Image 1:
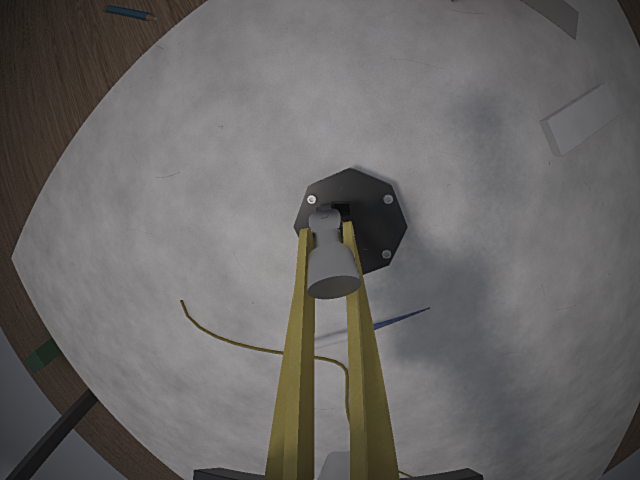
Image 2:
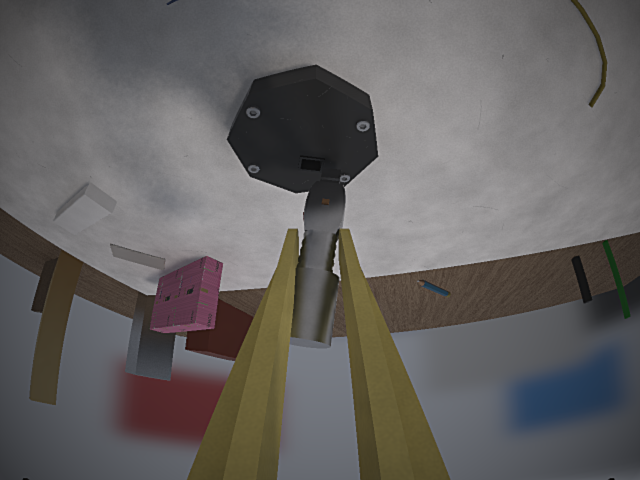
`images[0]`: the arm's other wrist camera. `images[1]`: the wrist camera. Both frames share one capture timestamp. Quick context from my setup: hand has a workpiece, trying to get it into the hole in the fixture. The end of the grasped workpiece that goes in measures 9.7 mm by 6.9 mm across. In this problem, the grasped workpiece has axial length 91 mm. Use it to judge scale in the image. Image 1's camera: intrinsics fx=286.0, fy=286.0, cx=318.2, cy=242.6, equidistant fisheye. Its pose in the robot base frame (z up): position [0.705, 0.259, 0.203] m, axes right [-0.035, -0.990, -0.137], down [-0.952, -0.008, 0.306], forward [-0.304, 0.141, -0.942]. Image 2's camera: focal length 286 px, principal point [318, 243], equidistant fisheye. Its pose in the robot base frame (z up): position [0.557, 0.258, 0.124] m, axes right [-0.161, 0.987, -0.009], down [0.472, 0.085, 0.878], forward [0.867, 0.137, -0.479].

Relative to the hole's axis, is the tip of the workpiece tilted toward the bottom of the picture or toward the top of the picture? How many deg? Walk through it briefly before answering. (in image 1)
Tip at [324, 210]
50 mm back along its center line: [328, 242]
If it were straight, that would be at [312, 230]
The difference has a component of 11.3 px toward the bottom of the picture
At about 1.94 px/mm, that's 11.3 / 1.94 = 5.8 mm
Its back end leans asin(5.8 / 50) = 7° that way, so its tip points toward the top of the picture
=> 7 degrees up
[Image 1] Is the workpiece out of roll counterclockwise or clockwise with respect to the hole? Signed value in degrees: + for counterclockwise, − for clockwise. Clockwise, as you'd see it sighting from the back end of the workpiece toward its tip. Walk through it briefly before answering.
Across its tip, its midline runs from [317, 212] to [331, 209]
Matched to the hole, that would run from [317, 210] to [331, 210]
So it's rolled about 9° counterclockwise
=> 9
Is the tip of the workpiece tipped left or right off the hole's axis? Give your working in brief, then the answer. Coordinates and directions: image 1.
Tip at [324, 210]
50 mm back along its center line: [328, 242]
If it were straight, that would be at [312, 230]
The difference has a component of 16.1 px right
At about 2.01 px/mm, that's 16.1 / 2.01 = 8.0 mm
Its back end leans asin(8.0 / 50) = 9° that way, so its tip points left
=> Left
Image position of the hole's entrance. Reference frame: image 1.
[341, 209]
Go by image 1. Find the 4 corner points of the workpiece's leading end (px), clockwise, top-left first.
[316, 207], [330, 204], [331, 213], [318, 216]
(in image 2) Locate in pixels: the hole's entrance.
[311, 165]
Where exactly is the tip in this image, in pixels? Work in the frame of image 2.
[331, 173]
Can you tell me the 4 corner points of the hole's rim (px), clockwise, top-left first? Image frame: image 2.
[302, 158], [322, 161], [319, 171], [300, 169]
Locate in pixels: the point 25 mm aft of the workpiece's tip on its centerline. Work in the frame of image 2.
[326, 206]
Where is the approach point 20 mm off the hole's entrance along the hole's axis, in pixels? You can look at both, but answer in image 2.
[310, 194]
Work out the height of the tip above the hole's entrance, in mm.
4.3
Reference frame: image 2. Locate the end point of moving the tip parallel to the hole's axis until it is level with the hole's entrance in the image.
[331, 167]
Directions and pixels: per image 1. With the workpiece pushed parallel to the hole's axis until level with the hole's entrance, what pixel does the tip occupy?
[324, 209]
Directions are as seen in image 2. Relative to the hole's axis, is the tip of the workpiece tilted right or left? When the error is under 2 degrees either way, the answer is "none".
Right
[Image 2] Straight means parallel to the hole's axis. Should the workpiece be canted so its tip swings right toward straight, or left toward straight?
Left
